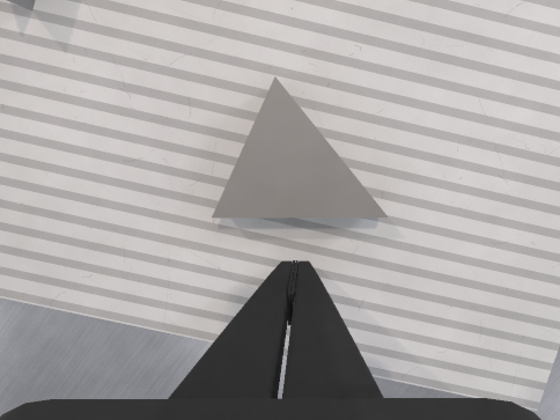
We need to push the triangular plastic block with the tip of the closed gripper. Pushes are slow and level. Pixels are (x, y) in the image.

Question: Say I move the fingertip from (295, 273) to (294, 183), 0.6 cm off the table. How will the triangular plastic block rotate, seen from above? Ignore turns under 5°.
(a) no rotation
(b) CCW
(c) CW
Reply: a

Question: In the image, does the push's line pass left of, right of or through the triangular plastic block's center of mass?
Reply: Through it

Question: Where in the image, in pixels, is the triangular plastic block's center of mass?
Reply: (293, 169)

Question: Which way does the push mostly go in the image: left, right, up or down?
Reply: up
